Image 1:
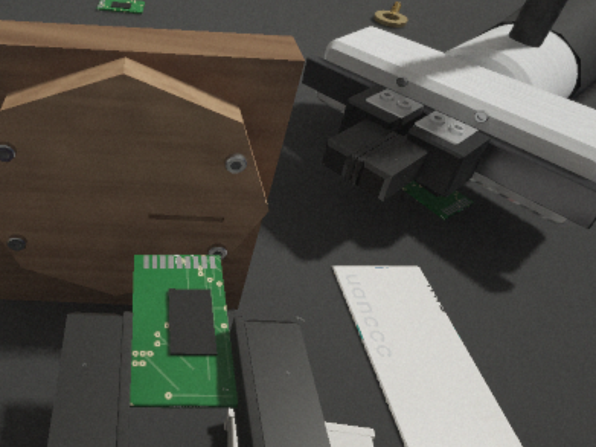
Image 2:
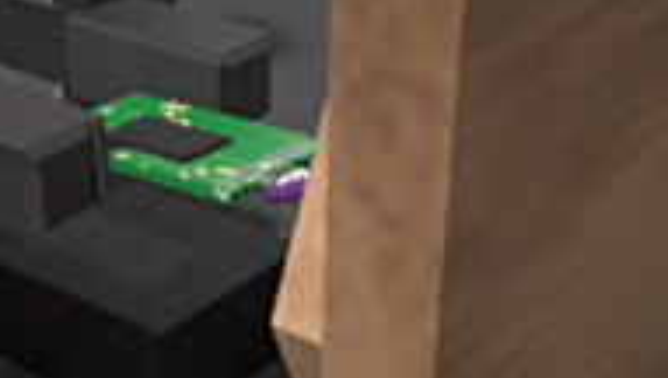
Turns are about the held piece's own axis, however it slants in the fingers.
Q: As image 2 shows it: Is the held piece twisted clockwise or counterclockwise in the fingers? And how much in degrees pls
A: 4° clockwise

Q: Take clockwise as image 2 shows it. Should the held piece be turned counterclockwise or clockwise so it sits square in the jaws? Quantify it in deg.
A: 4° counterclockwise
